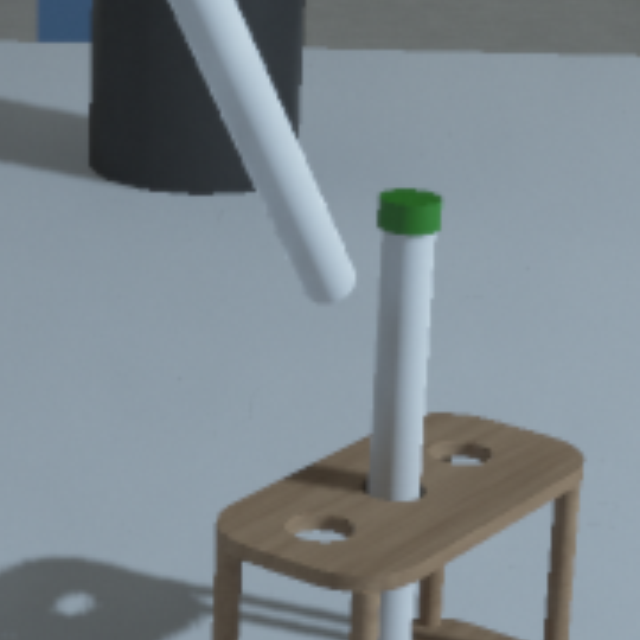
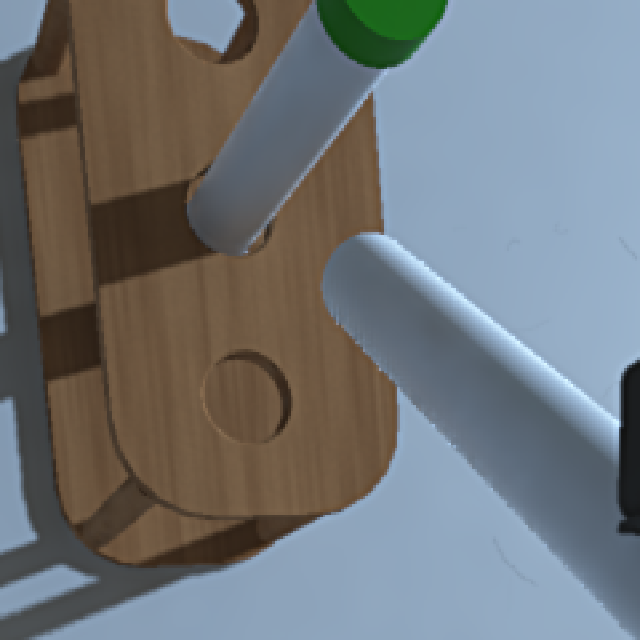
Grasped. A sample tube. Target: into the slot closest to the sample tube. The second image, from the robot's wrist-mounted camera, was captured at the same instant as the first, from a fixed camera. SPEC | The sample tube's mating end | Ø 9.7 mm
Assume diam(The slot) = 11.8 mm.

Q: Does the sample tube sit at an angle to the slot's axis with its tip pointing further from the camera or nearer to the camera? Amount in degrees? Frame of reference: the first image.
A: further, 26°

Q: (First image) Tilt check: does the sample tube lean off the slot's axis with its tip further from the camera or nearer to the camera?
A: further

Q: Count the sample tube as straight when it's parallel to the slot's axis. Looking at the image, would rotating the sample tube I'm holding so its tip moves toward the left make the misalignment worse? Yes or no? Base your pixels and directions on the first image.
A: No

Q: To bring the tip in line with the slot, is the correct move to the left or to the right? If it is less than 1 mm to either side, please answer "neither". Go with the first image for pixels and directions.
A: neither

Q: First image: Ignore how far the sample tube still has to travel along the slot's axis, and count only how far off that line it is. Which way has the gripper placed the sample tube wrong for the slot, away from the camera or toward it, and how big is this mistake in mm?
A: Away from the camera, 1 mm.
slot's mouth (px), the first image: (321, 527)
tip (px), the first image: (331, 286)
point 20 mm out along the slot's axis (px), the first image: (326, 423)
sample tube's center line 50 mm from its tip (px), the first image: (234, 71)
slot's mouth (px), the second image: (247, 397)
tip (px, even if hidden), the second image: (364, 280)
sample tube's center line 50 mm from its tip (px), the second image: (550, 453)
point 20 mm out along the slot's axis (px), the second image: (293, 355)
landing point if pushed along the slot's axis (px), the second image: (242, 394)
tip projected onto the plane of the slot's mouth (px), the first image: (319, 525)

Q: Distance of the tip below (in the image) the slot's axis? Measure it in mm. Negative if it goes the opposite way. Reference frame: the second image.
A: 0
